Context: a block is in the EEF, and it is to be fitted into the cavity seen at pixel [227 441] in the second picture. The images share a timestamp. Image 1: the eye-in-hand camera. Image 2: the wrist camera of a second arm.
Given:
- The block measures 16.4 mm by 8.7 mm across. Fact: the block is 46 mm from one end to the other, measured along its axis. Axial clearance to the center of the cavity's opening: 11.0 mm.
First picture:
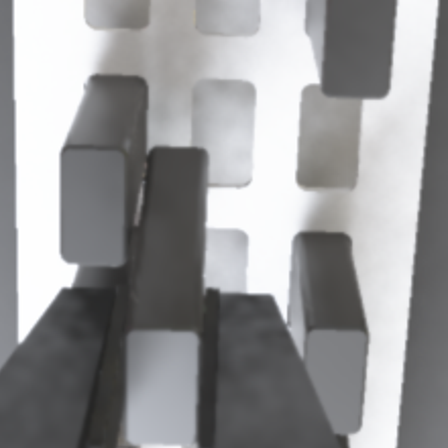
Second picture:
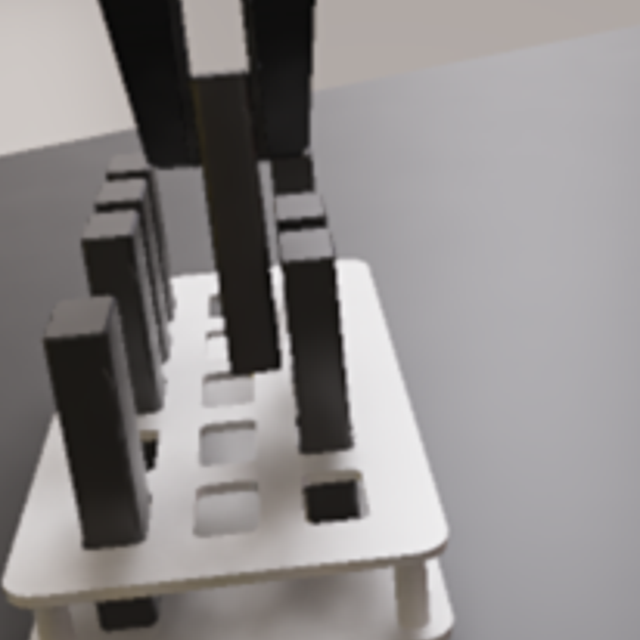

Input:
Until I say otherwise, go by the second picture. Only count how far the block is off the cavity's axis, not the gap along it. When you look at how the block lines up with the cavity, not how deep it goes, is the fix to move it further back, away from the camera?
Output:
No
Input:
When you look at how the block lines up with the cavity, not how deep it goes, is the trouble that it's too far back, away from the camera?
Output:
Yes
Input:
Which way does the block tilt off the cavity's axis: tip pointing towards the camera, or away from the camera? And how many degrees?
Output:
Towards, 7°
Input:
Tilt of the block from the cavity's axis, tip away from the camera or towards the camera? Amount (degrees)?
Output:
Towards, 7°
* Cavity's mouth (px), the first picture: [222, 134]
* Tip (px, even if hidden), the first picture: [177, 196]
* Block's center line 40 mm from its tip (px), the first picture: [164, 356]
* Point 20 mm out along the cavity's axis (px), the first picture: [221, 180]
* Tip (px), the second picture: [256, 362]
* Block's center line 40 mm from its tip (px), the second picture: [224, 114]
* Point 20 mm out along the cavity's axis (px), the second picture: [211, 327]
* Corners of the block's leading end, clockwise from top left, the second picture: [234, 354], [279, 349], [280, 371], [232, 377]
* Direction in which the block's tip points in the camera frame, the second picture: [0.09, 0.94, 0.33]
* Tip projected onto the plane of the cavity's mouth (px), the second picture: [264, 423]
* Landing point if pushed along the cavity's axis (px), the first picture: [180, 170]
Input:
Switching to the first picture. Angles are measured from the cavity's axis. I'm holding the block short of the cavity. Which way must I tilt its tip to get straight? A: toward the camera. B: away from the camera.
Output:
B
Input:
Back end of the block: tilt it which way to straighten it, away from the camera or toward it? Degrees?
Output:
Toward the camera, 7°
